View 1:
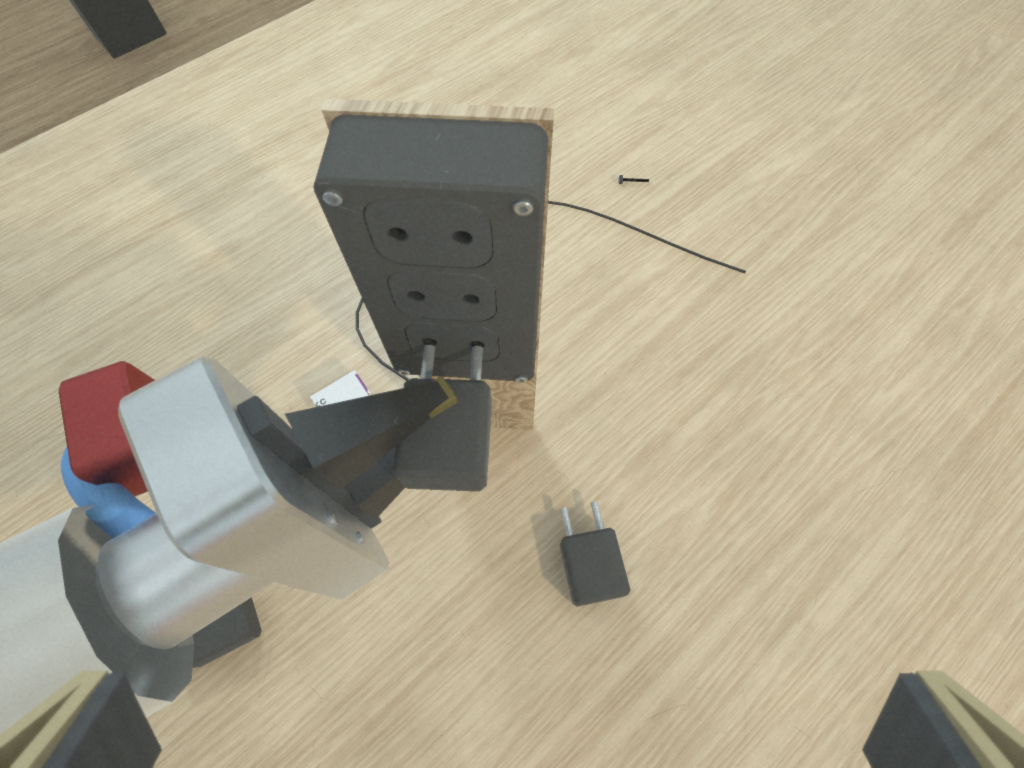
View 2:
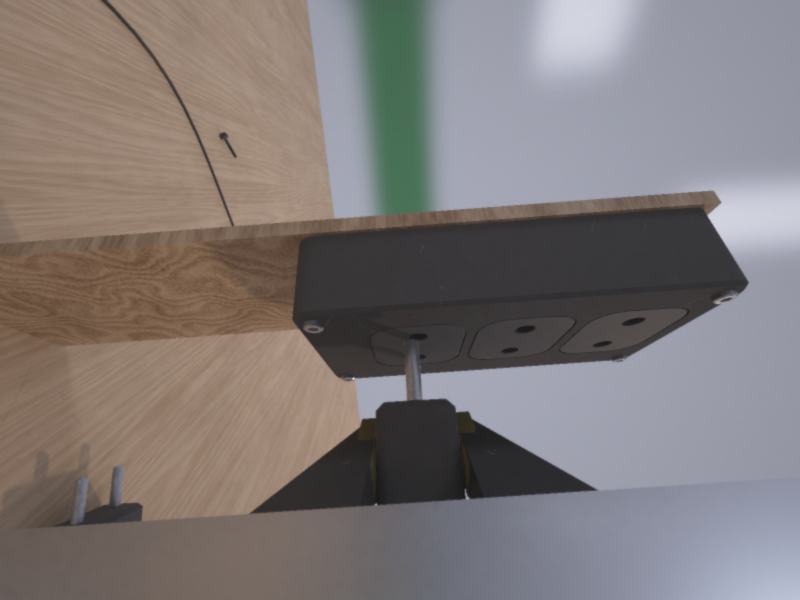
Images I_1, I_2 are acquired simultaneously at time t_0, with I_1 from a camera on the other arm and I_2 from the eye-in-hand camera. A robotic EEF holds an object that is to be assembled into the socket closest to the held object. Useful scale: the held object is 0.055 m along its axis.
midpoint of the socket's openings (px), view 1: [453, 343]
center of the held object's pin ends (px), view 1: [453, 346]
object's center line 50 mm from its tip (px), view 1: [441, 469]
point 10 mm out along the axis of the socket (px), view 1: [450, 366]
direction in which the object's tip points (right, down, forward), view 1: [0.04, -0.91, 0.41]
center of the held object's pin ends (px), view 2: [411, 350]
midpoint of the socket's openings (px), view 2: [417, 348]
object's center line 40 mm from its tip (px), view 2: [420, 492]
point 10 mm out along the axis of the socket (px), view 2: [420, 378]
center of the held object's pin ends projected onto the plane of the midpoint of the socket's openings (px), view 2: [411, 348]
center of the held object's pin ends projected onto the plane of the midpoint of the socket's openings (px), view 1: [453, 345]
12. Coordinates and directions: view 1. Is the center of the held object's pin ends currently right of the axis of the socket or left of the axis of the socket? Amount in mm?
0 mm
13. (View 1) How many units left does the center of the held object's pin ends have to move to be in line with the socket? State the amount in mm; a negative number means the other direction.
0
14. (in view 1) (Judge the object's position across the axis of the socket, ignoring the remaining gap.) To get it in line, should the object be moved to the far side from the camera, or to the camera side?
To the camera side, 2 mm.
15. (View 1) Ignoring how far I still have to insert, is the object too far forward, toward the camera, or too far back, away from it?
It's too far back.
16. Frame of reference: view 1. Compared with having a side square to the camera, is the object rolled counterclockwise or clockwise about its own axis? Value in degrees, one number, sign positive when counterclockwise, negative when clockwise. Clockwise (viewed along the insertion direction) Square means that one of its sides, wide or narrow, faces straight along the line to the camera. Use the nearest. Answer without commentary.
9
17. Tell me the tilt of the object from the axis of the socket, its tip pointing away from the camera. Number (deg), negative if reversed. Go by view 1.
0
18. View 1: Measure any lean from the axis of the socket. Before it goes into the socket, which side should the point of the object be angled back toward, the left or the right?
It should be angled back toward the right.
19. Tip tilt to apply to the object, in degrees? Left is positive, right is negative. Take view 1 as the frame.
-2°
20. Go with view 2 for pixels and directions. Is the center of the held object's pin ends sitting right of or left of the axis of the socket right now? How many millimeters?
left, 2 mm
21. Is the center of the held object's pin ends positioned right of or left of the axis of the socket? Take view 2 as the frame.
left
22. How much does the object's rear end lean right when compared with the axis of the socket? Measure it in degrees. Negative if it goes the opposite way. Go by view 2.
-1
